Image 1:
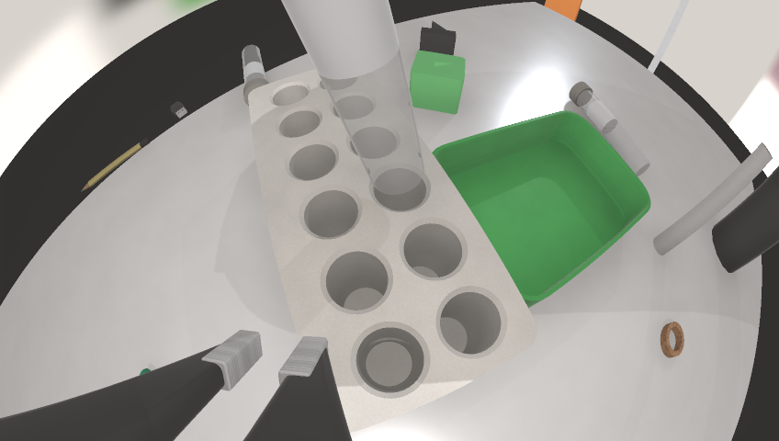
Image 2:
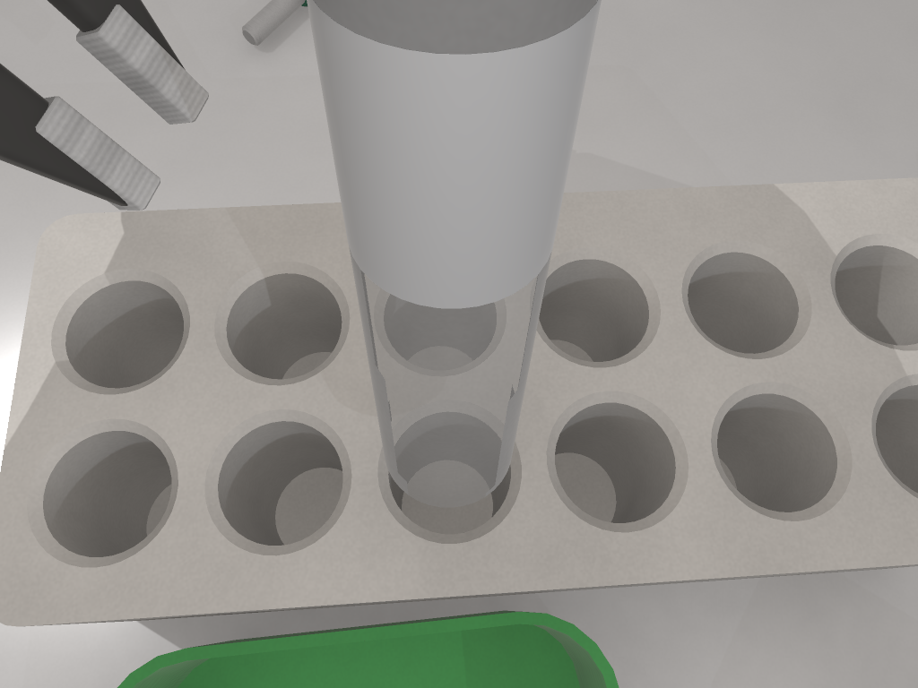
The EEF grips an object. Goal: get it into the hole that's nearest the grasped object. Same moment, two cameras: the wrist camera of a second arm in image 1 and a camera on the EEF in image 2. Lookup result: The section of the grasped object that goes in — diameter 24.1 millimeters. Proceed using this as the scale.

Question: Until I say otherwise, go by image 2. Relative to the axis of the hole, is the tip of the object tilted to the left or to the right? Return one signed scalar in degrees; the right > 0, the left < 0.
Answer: 0.3
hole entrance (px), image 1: [400, 185]
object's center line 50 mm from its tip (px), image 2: [450, 281]
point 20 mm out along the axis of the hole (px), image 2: [451, 448]
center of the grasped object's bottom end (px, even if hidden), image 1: [397, 172]
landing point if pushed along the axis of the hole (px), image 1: [396, 187]
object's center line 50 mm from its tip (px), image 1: [366, 81]
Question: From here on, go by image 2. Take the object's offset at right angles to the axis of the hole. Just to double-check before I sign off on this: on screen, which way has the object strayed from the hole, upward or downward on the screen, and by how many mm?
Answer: Upward, 1.9 mm
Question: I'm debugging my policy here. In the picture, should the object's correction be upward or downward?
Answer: Downward
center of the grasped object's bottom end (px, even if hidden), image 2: [448, 448]
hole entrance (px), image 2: [449, 469]
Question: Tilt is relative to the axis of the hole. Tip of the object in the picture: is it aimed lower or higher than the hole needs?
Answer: lower
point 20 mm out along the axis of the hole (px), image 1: [401, 156]
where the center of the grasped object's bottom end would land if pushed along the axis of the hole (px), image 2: [447, 459]
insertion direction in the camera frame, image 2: [-0.02, 0.35, 0.94]
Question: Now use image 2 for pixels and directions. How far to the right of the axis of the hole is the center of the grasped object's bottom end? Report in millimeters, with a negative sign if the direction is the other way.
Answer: -0.5
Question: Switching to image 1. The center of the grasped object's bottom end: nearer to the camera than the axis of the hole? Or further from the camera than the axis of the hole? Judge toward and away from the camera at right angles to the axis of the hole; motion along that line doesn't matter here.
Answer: nearer
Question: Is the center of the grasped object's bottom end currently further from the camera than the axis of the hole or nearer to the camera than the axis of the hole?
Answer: nearer
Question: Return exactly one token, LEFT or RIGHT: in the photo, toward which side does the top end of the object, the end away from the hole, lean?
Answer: LEFT
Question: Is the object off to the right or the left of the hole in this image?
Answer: The left
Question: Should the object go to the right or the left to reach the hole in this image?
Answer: The right
